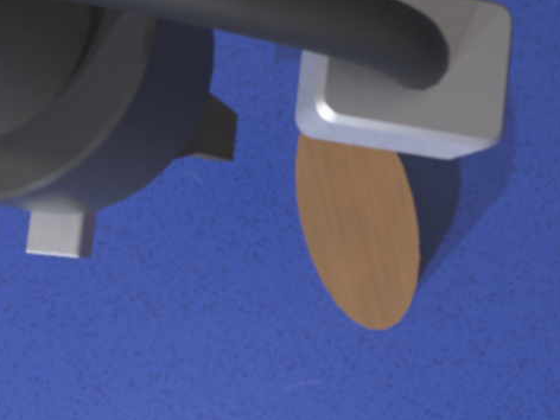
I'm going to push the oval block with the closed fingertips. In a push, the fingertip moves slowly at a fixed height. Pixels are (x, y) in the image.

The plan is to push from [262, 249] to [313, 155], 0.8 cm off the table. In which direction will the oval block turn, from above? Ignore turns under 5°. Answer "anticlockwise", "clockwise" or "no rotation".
clockwise
